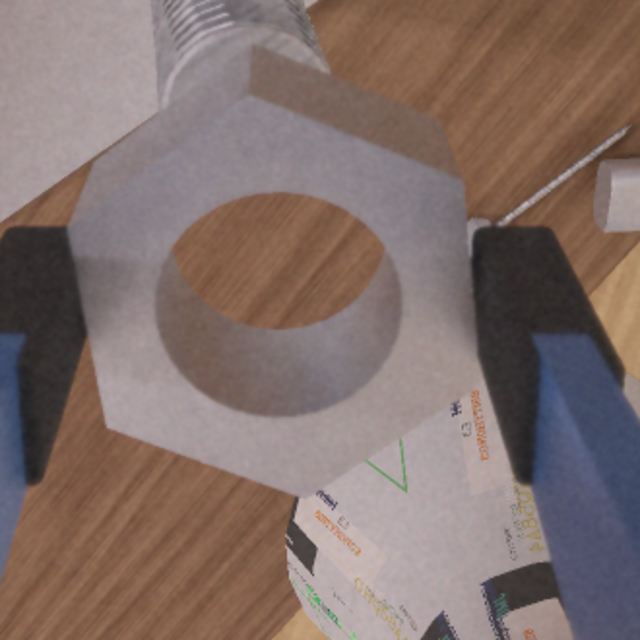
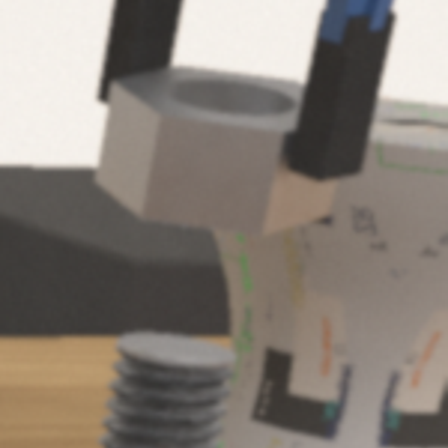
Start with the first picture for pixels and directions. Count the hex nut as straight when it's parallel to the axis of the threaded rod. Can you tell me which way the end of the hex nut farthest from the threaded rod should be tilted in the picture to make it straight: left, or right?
Right
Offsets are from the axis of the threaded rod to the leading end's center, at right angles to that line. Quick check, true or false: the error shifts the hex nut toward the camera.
False
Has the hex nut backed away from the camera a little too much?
Yes
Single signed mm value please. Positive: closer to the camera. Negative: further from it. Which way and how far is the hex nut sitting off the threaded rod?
-3
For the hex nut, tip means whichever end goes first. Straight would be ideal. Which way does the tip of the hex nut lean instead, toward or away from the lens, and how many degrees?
Away from the lens, 8°
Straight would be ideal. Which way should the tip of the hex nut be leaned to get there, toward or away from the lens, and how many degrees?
Toward the lens, 8°
